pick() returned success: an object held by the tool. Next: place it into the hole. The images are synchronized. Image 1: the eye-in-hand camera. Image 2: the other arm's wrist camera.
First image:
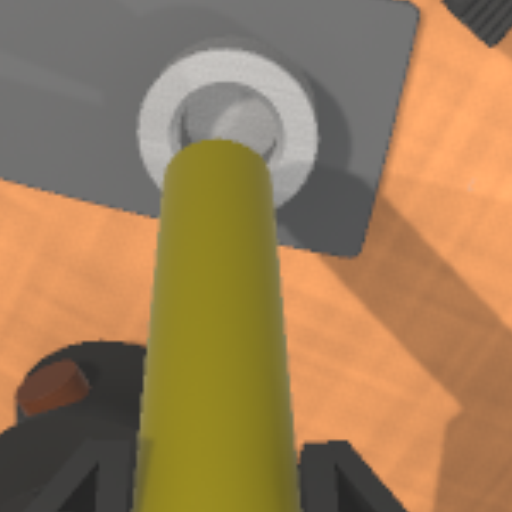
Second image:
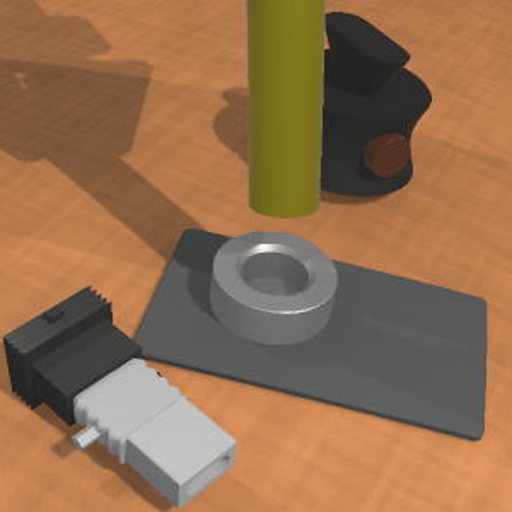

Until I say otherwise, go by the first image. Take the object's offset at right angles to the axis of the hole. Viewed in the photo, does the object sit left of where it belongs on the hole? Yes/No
No
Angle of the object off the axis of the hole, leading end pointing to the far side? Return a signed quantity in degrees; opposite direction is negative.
-12
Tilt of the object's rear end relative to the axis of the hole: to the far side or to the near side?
Far side
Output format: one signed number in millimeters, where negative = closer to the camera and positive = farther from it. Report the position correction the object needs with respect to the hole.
-1.6
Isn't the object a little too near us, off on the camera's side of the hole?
No
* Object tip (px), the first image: [217, 184]
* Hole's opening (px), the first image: [226, 137]
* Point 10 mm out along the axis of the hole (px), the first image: [221, 153]
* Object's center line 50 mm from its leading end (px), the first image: [216, 391]
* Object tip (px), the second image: [283, 204]
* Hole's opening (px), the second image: [275, 269]
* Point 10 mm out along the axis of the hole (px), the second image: [280, 242]
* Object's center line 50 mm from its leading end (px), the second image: [286, 26]
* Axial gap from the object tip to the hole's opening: 22.2 mm
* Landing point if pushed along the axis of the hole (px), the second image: [274, 264]
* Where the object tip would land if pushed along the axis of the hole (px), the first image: [229, 146]
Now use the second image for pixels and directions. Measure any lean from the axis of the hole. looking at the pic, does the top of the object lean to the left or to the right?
left
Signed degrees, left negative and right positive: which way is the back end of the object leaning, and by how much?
-7°
